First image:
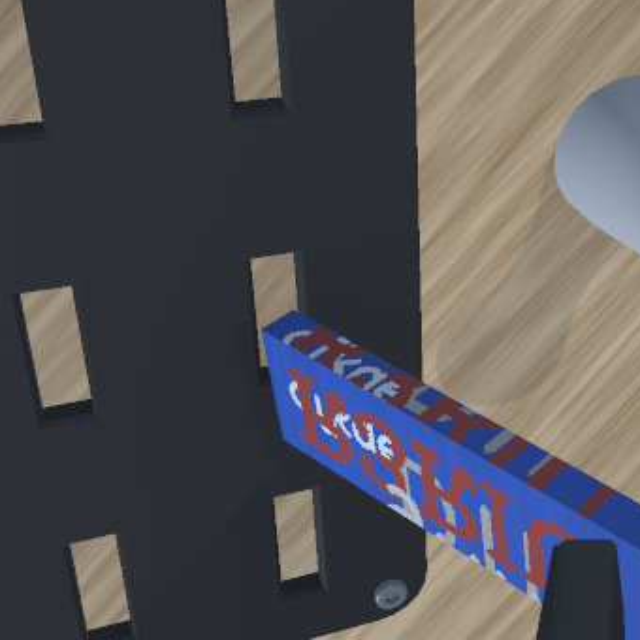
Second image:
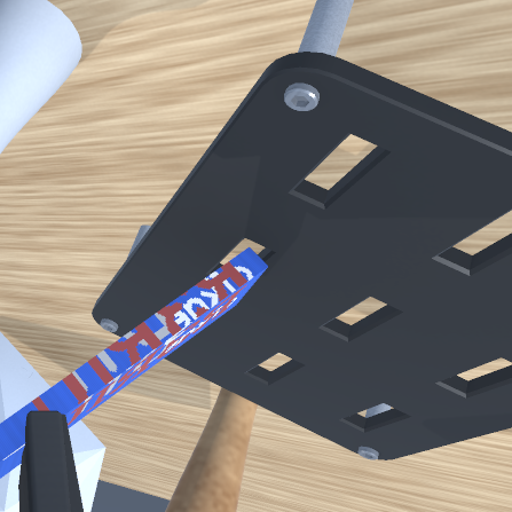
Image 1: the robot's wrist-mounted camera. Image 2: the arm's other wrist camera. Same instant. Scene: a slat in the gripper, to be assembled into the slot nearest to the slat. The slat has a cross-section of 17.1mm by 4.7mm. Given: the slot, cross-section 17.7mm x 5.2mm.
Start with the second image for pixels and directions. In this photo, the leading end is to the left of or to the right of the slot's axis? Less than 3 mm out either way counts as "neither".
neither
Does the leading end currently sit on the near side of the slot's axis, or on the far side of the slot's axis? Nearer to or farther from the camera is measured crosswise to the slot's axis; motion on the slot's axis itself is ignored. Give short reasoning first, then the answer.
The second image: leading end at (243, 276), slot at (238, 263)
The first image: leading end at (287, 375), slot at (280, 320)
Let g be the gap along the axis, d the offset away from the second image's camera, and s the offset to the right in the second image
s ≈ 1.5 mm
In the second image it looks 2.0 mm out along the axis: 0.87 g + 0.5 d = 2.0
In the first image it looks 6.5 mm out along the axis: 0.56 g - 0.82 d + 0.05 s = 6.5
Solving: g = 4.9 mm, d = -4.5 mm
So: near side
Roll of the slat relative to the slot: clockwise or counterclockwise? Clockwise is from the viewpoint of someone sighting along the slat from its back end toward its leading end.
counterclockwise
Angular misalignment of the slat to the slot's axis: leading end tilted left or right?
right
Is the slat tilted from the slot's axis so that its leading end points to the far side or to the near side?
far side
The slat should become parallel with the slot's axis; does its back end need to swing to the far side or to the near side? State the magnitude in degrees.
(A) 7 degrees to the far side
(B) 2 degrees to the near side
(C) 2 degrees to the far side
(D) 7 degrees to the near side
A
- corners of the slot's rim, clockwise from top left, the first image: (251, 261), (297, 254), (306, 374), (263, 383)
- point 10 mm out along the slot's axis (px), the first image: (295, 366)
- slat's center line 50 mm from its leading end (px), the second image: (29, 431)
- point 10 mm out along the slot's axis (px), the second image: (223, 307)
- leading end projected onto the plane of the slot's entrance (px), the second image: (250, 255)
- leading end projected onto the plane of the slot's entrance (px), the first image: (280, 352)
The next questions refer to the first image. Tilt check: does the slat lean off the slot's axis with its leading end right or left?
left
